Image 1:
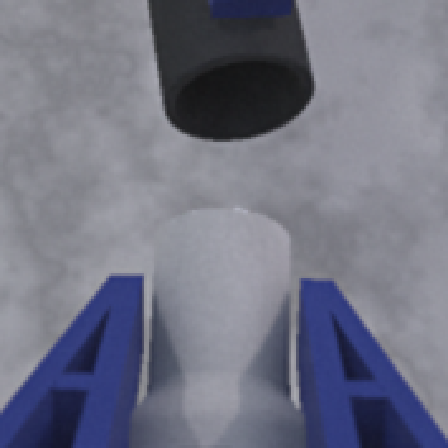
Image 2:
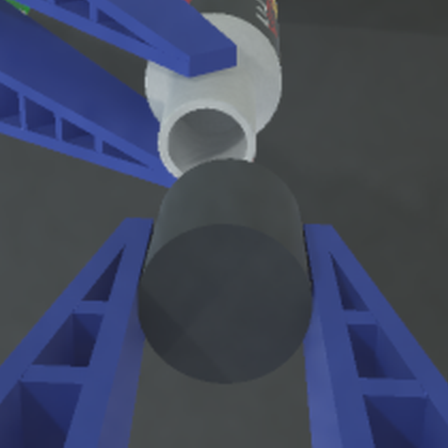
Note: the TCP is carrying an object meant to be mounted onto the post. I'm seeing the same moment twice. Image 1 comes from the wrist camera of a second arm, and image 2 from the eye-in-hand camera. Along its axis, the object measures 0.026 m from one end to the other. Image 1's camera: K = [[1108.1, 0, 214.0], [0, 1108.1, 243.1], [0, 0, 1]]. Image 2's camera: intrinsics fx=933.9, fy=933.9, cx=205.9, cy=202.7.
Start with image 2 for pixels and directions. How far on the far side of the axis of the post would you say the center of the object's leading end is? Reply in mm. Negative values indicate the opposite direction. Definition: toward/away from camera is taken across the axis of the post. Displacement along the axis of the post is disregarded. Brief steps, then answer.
Image 2: leading end at (229, 226), post at (207, 145)
Image 1: leading end at (239, 100), post at (222, 238)
Let g be the gap along the axis, d the offset away from image 2's camera, and s the offset to the right in image 2
s ≈ 4.1 mm
In image 2 it looks 10.8 mm out along the axis: 0.43 g + 0.9 d - 0.03 s = 10.8
In image 1 it looks 17.8 mm out along the axis: 0.89 g + 0.02 d - 0.46 s = 17.8
Solving: g = 22.1 mm, d = 1.6 mm
=> 1.6

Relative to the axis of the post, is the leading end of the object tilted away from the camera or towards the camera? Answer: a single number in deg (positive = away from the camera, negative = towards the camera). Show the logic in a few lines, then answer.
If it were straight, the object would be seen about 30° from end-on
It's seen about 21° from end-on
Its rear end leans 30 - 21 = 9° towards the camera, so its leading end points away from the camera
=> 9

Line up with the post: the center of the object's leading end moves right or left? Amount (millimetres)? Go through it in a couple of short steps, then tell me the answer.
Leading end at (229, 226), post at (207, 145)
Gap along the axis ≈ 22.2 mm
Pushed straight on, it lands at (232, 156)
Its miss has a component of 26.0 px right
Scale that way ≈ 6.28 px/mm
Offset = 26.0 / 6.28 = 4.1 mm
=> 4.1 mm left
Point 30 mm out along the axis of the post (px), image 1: (228, 32)
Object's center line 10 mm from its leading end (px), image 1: (228, 38)
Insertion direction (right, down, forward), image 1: [-0.03, 0.89, -0.46]
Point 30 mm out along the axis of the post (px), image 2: (197, 243)
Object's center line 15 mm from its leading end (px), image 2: (226, 268)
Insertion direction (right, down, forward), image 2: [0.04, -0.48, 0.87]
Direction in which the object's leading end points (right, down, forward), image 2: [0.05, -0.33, 0.94]
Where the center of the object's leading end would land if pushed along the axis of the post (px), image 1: (236, 254)

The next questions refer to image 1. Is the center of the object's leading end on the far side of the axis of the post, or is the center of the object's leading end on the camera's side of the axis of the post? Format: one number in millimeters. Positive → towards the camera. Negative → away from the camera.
-4.1

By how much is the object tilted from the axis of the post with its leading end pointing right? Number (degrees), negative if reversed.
10

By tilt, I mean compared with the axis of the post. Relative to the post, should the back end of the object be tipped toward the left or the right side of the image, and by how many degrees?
Toward the right side, 10 degrees
